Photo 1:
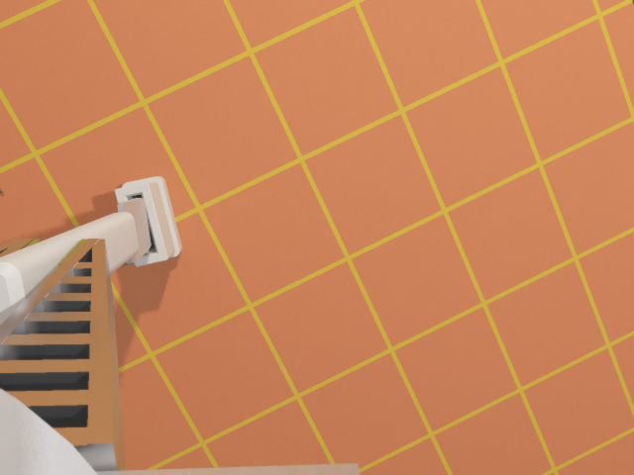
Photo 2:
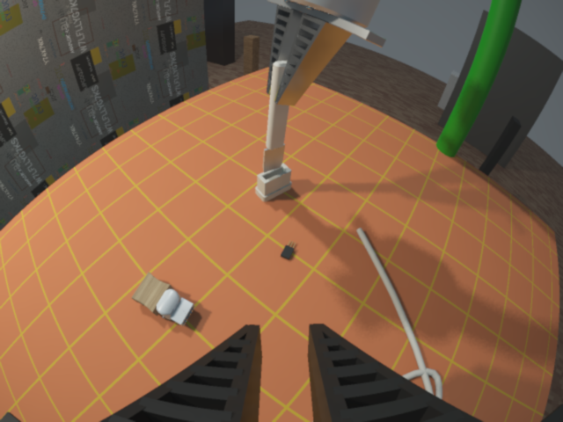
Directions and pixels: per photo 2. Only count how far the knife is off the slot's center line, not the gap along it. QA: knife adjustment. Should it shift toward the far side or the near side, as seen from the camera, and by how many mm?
Near side, 1.7 mm
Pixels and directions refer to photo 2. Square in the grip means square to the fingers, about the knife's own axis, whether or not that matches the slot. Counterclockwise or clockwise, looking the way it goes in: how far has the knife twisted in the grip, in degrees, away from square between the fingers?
counterclockwise, 6 degrees
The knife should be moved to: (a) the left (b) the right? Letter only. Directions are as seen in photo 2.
b
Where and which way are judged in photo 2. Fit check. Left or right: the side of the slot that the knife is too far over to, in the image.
Left
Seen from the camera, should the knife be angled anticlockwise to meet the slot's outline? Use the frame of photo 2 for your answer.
Yes
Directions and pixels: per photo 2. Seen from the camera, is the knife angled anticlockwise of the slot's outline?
No
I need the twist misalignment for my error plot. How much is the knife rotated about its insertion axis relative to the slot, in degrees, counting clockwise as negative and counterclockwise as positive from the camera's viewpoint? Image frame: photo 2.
-7°
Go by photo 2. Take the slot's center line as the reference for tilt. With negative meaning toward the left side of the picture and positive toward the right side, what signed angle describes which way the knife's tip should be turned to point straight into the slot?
+2°
